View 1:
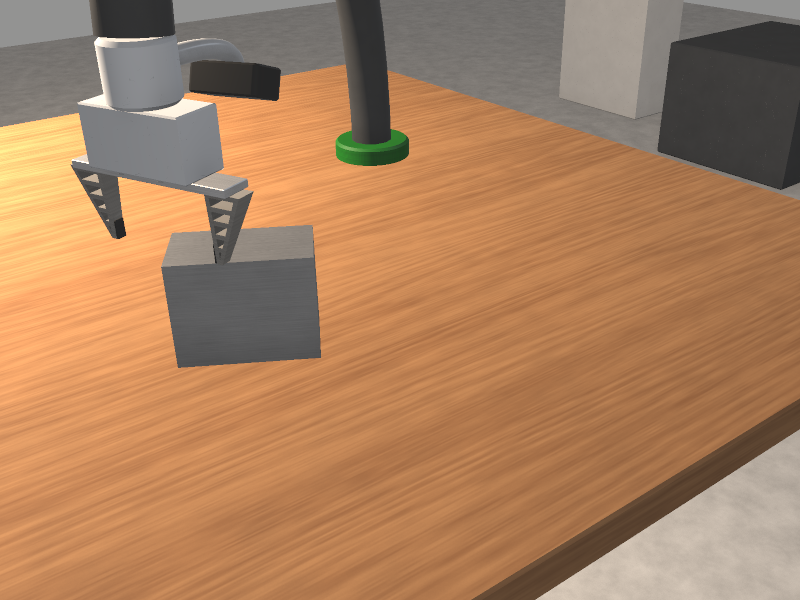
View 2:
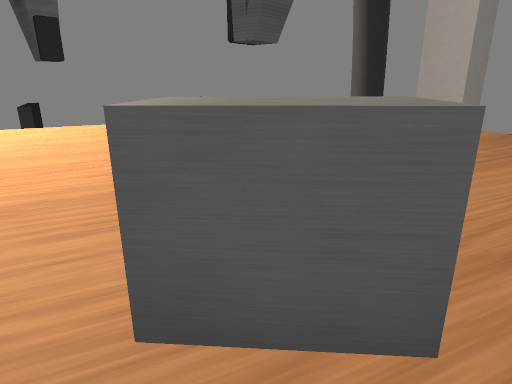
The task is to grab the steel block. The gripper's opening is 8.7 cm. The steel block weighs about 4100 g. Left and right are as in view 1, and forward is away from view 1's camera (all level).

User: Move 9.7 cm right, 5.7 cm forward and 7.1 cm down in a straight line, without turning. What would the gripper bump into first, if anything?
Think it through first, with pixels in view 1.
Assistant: Path of the gripper's tip: (169, 249) to (322, 298)
Height above the table: 9.7 cm to 2.6 cm
After 3.4 cm, a finger hits the steel block at (168, 243).
Answer: The steel block
